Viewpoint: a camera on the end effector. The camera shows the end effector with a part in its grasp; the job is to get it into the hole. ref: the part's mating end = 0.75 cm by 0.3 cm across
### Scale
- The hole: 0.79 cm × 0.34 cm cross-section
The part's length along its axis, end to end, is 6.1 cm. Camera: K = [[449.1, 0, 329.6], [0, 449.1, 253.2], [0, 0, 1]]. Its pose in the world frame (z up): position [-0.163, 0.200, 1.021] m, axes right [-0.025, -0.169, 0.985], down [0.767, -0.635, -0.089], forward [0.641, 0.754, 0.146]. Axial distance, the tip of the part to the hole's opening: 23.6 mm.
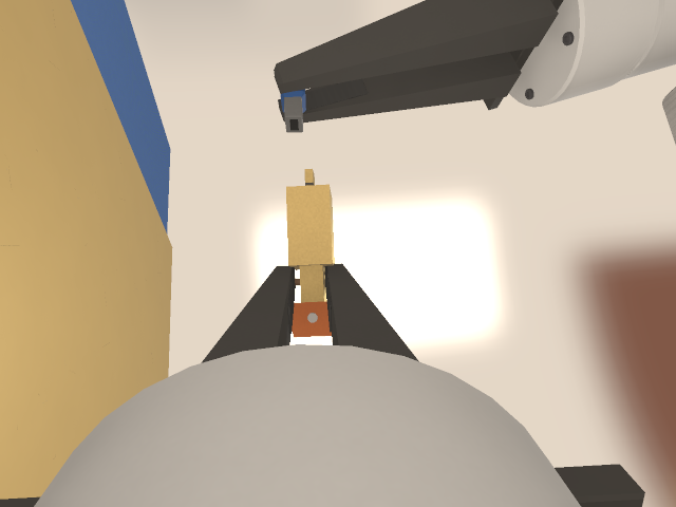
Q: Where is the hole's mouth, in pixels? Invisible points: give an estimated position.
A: [294, 125]
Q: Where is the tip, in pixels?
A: [309, 171]
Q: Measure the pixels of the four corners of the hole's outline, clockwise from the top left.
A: [289, 119], [297, 119], [298, 130], [290, 130]
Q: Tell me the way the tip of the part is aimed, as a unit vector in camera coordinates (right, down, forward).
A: [-0.04, -0.99, 0.11]
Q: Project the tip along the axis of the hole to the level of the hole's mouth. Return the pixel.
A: [307, 118]
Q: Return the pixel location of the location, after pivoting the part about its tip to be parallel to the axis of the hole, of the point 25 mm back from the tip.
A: [311, 233]
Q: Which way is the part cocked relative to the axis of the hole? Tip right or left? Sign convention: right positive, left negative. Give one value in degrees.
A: -0.1
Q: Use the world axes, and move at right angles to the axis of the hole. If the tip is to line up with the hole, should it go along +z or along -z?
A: -z
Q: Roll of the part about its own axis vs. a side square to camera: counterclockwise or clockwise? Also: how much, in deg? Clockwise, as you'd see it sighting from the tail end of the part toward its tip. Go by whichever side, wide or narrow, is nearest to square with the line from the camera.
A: 4.9 degrees counterclockwise
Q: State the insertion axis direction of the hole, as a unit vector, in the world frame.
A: [-0.54, 0.84, 0.08]
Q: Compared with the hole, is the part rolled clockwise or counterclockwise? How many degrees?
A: 4.8 degrees counterclockwise
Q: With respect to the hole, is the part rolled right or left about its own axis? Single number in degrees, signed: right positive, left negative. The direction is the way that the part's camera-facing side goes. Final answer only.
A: -4.8
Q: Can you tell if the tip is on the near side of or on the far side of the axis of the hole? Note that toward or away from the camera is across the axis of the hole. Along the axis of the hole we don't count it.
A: near side
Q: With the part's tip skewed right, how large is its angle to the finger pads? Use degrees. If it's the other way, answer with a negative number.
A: 0.2
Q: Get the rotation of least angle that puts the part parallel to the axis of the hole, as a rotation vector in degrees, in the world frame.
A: [0, 1, -11]
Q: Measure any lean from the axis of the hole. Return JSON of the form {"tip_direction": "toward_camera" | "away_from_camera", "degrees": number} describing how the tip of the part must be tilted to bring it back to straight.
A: {"tip_direction": "away_from_camera", "degrees": 11.0}
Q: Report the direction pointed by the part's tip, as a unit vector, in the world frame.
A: [-0.69, 0.72, 0.06]
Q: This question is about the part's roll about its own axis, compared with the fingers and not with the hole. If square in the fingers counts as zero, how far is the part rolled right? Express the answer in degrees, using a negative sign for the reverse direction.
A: -4.6
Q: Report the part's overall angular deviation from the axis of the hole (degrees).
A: 11.0
